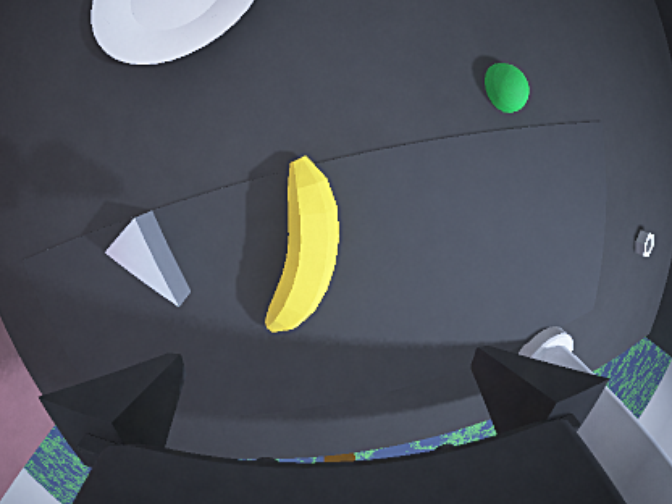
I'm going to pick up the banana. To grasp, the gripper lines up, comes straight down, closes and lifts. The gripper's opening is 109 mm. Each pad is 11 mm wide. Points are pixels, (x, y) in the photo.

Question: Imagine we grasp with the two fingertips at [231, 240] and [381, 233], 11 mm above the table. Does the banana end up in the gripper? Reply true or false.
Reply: true
